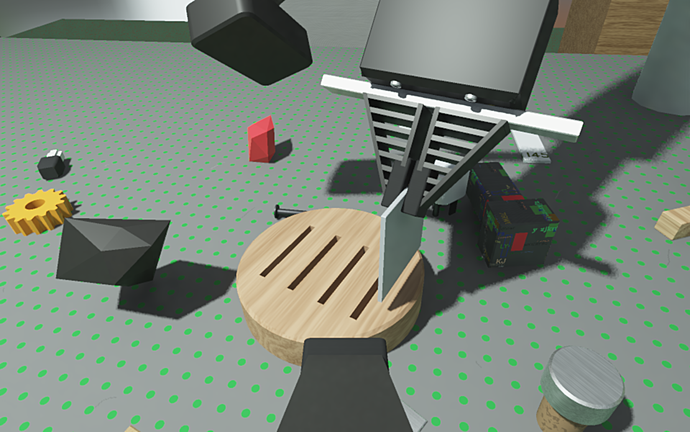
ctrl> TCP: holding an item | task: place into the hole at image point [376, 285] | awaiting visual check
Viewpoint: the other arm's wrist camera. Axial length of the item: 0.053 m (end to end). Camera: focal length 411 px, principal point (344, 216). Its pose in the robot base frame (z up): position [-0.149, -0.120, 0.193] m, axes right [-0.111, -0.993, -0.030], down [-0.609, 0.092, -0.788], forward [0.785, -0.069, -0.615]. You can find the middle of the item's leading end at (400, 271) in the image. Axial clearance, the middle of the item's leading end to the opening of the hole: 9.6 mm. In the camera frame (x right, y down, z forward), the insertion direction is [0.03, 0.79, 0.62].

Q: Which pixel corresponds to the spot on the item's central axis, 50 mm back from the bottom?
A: (407, 194)
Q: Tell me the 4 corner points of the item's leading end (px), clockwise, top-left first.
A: (417, 244), (420, 246), (381, 303), (377, 301)
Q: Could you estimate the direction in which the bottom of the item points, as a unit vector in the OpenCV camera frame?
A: [0.02, 0.80, 0.61]
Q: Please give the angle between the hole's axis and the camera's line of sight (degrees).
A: 42.4 deg
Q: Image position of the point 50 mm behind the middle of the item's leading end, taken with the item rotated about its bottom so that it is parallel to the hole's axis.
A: (406, 195)
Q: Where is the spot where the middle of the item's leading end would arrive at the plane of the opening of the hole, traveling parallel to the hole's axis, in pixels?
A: (399, 283)
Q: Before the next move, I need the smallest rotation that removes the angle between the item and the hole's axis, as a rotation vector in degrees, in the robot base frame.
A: [-1, -1, 0]
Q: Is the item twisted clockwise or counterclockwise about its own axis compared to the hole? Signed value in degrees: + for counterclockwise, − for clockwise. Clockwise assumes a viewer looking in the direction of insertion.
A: -0.2
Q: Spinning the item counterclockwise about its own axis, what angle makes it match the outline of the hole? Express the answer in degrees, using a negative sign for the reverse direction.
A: 0.2
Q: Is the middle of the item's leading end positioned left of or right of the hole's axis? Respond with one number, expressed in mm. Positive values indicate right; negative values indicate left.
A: 12.9
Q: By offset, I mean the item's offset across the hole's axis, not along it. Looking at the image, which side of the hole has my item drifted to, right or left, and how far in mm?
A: Right, 12.9 mm
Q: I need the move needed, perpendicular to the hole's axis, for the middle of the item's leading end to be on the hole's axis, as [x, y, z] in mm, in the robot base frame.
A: [0.5, 13.1, 0.0]
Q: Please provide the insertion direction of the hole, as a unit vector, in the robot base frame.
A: [0.00, 0.00, -1.00]
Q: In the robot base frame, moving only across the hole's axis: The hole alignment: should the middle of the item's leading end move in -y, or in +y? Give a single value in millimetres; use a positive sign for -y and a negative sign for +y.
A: -13.1
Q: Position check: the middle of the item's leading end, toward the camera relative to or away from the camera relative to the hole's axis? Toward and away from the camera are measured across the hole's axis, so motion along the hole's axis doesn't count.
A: Away
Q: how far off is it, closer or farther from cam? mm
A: farther, 2.5 mm
